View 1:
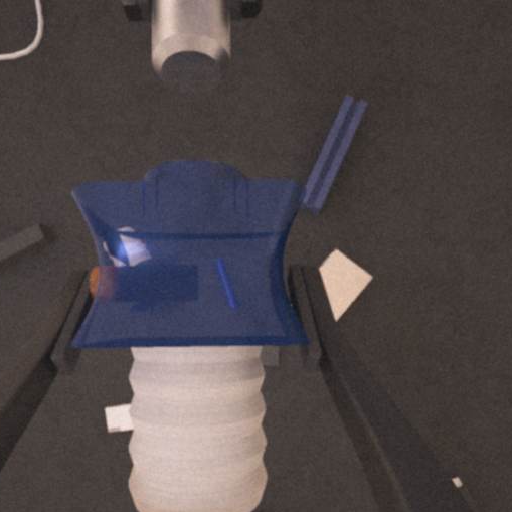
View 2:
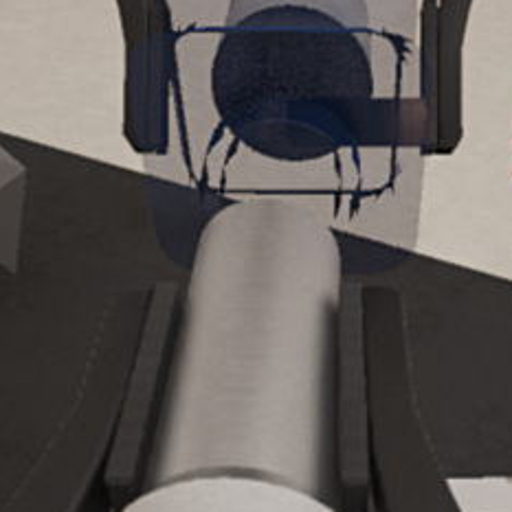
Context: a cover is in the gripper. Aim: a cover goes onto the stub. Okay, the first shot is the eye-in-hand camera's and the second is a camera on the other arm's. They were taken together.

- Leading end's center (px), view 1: [196, 182]
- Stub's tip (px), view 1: [191, 73]
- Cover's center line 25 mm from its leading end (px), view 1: [197, 287]
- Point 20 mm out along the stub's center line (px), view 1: [192, 160]
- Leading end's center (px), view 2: [280, 195]
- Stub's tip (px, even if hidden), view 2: [270, 249]
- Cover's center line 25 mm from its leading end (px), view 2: [288, 119]
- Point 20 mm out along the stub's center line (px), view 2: [279, 168]
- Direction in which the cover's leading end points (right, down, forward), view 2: [-0.01, 0.69, -0.72]
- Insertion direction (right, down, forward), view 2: [-0.01, 0.69, -0.72]
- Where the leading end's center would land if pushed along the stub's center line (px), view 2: [270, 287]
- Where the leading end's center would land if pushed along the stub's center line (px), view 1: [195, 91]
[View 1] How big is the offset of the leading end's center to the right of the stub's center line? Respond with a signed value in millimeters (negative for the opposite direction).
0.8
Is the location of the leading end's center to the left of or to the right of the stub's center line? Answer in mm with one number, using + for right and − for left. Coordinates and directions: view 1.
0.8
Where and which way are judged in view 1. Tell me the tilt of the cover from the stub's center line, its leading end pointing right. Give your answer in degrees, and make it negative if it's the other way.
0
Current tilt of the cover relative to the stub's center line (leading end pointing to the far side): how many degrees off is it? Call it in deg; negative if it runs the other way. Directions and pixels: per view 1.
0
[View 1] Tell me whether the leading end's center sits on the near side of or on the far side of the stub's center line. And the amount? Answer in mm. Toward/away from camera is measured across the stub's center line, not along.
6.0 mm to the far side
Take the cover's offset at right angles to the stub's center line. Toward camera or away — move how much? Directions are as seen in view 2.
6.0 mm toward the camera.
